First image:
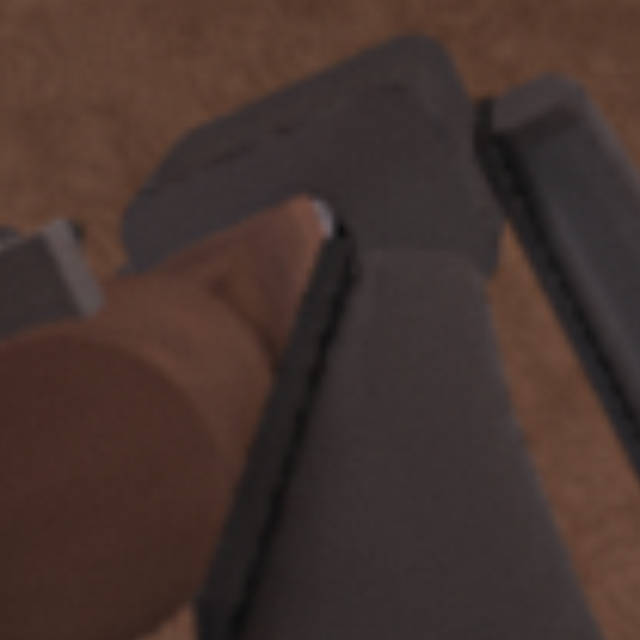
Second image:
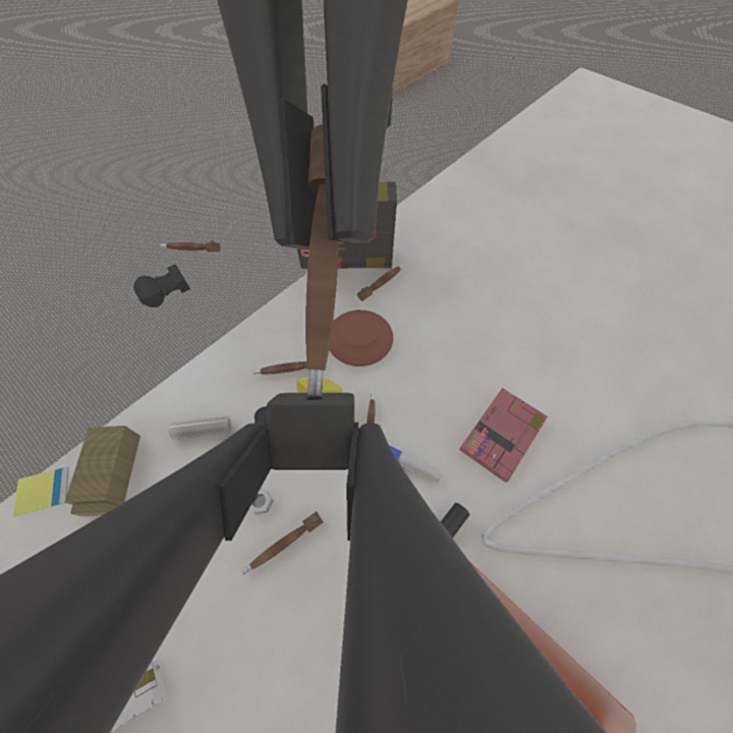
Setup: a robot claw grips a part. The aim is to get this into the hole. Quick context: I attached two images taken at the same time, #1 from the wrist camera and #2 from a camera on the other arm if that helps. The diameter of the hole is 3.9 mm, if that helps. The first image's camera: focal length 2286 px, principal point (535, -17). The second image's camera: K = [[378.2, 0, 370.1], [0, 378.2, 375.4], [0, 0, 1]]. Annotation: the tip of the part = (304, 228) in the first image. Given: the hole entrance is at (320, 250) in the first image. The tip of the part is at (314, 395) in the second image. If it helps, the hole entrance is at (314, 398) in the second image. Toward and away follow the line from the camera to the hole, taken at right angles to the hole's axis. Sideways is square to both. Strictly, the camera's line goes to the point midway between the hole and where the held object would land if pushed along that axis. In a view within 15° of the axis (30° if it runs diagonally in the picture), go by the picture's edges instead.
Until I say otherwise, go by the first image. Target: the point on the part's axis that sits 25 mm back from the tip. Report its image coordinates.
(243, 296)

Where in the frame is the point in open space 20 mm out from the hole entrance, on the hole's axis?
(274, 364)

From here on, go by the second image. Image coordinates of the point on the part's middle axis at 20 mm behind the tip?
(320, 315)

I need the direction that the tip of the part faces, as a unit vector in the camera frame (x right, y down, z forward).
[-0.07, 1.00, 0.02]

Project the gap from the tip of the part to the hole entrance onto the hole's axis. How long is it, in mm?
0.4 mm

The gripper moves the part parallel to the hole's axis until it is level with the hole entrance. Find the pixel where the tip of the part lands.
(314, 396)

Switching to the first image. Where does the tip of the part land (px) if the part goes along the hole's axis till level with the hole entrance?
(305, 226)

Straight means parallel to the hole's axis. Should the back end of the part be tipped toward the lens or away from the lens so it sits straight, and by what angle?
Away from the lens, 8°

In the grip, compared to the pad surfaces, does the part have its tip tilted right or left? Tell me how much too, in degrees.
0 degrees

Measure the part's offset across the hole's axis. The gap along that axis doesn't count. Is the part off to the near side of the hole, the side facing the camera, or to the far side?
near

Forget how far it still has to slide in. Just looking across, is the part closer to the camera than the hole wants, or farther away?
closer

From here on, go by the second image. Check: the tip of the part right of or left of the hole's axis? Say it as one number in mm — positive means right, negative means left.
0.1
